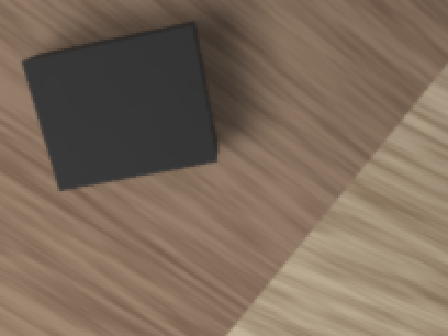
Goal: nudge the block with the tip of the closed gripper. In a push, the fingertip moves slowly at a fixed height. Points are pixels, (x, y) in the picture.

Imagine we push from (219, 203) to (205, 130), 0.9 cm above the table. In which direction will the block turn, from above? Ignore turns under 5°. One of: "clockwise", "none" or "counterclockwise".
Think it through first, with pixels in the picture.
In the picture, it goes mostly up.
The center of mass is at (126, 107).
The push's line passes right of the center of mass.
Pushing up, right of the center of mass, turns it counterclockwise.
Answer: counterclockwise
